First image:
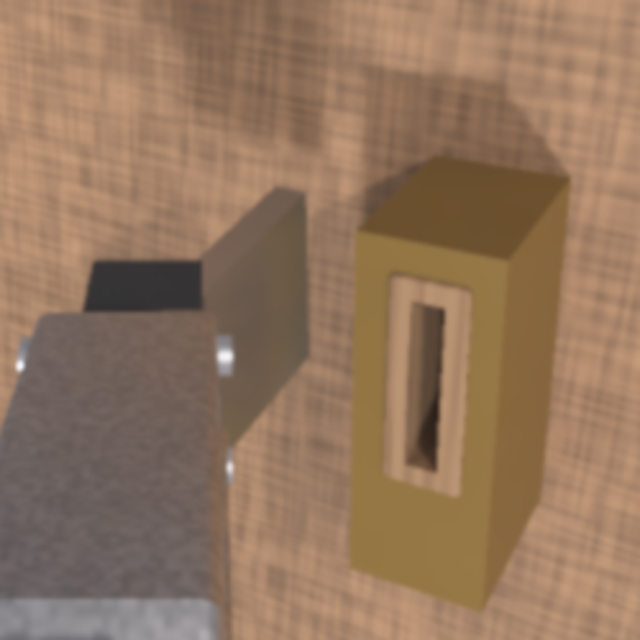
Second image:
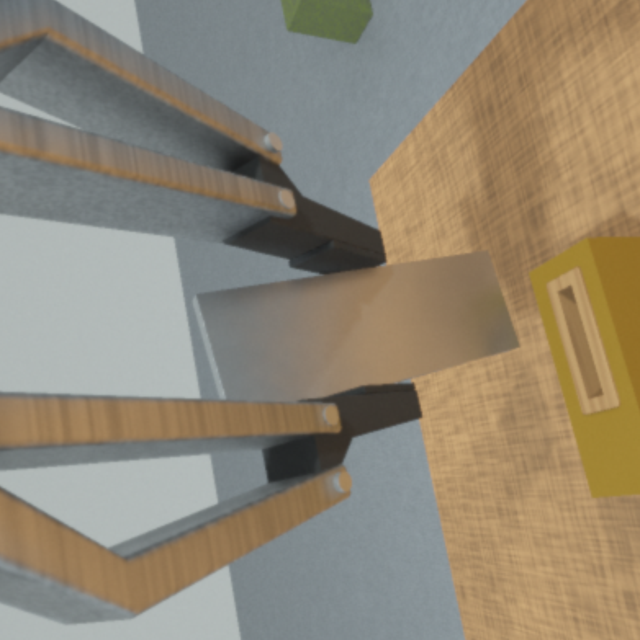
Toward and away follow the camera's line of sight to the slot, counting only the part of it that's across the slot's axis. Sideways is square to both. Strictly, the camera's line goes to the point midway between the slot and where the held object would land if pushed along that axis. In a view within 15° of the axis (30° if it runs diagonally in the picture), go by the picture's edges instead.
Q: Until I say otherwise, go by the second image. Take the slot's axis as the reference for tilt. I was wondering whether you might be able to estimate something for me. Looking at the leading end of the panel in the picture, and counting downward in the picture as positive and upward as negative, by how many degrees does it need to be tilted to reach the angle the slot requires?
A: +6°

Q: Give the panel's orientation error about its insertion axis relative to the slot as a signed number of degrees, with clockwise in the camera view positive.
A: 2°

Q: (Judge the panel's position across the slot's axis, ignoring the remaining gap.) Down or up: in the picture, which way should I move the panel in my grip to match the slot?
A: down

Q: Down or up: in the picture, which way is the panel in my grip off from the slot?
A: up

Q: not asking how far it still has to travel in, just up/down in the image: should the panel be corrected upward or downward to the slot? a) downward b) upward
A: a

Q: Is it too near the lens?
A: No

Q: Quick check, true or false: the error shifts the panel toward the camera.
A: False

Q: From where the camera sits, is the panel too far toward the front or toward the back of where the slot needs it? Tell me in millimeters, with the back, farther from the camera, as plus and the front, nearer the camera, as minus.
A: +28.6 mm
